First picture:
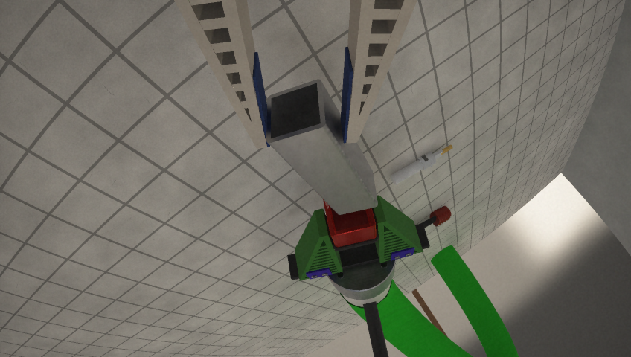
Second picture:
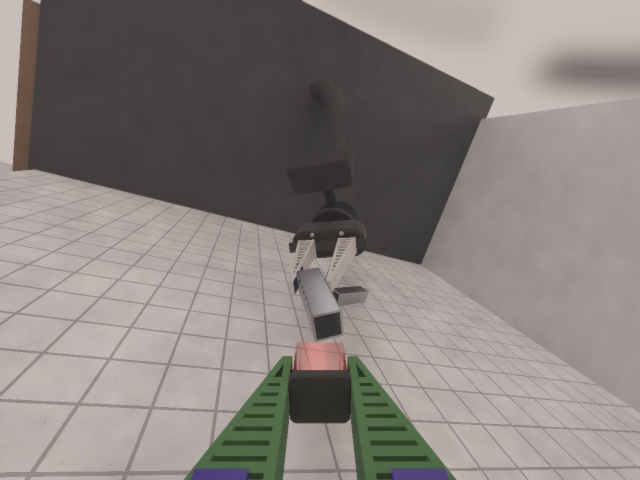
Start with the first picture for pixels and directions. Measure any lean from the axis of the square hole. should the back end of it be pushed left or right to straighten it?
right
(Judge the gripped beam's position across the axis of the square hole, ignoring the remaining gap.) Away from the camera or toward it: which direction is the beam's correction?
Away from the camera.
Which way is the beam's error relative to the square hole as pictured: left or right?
Right
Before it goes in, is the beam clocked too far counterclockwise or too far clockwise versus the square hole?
clockwise
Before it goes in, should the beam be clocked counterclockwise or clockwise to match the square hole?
counterclockwise
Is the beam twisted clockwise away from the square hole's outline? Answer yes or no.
Yes
